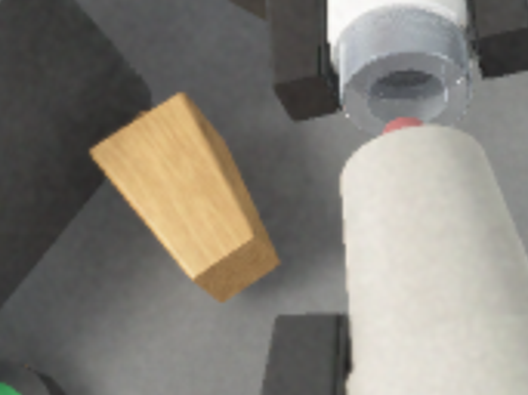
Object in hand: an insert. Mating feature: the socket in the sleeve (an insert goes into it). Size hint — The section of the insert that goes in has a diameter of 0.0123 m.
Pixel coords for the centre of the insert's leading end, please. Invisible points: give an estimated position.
[404, 130]

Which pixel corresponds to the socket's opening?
[407, 98]

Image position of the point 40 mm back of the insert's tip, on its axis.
[456, 354]

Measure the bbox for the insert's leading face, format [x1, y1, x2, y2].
[384, 116, 424, 143]

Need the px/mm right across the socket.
5.9

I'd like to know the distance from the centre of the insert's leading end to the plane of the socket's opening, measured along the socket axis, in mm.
8.4 mm

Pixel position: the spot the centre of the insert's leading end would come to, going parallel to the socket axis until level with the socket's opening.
[400, 91]

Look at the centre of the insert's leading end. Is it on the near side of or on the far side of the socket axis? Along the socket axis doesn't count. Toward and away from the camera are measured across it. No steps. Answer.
near side

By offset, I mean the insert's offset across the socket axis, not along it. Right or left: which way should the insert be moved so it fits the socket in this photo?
right

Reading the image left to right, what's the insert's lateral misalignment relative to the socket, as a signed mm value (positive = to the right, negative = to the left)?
-1.0 mm

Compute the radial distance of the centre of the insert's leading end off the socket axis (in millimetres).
2.1 mm
